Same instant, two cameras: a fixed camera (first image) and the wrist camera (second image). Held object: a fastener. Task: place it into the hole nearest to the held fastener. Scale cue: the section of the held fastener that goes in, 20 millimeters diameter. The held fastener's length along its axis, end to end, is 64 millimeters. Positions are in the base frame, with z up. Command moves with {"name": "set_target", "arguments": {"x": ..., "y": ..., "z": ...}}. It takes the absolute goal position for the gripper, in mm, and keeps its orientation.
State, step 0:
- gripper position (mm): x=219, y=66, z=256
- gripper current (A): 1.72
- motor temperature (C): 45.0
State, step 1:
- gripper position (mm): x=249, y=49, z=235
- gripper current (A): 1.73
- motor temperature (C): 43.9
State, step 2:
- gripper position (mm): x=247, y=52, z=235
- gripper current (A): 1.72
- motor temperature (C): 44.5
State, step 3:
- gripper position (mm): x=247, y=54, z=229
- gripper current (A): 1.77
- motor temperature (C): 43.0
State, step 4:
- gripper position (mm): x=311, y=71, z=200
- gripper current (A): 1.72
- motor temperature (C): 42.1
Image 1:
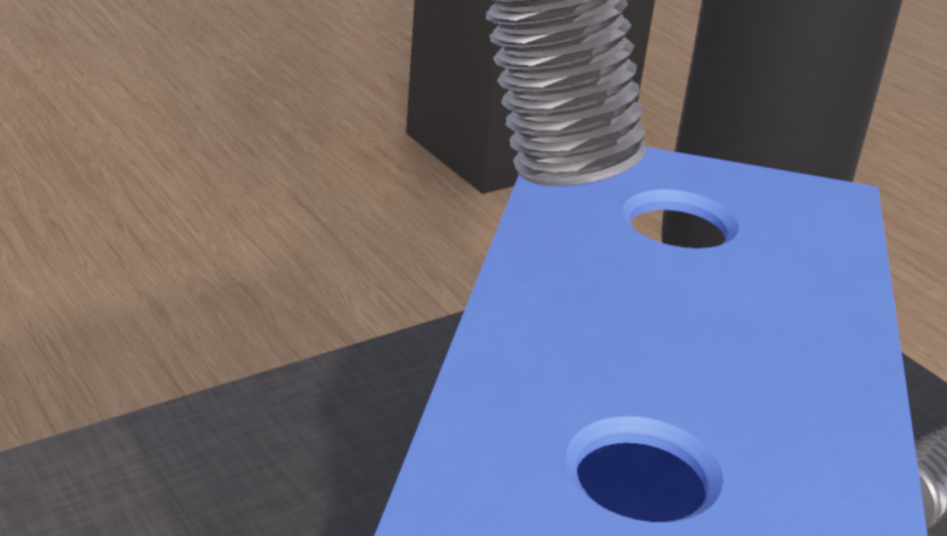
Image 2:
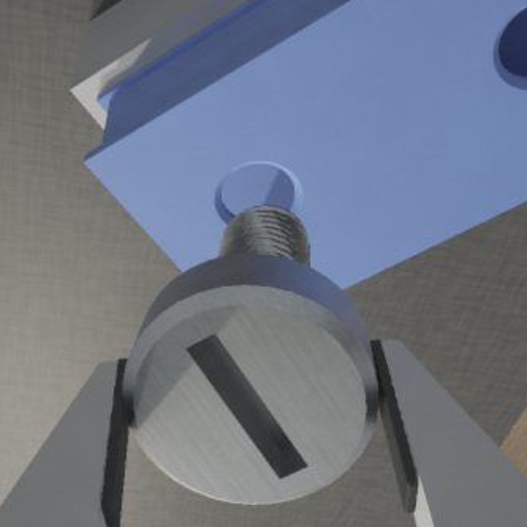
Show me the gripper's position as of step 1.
x=249, y=49, z=235

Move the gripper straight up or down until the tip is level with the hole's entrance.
{"name": "set_target", "arguments": {"x": 311, "y": 71, "z": 153}}
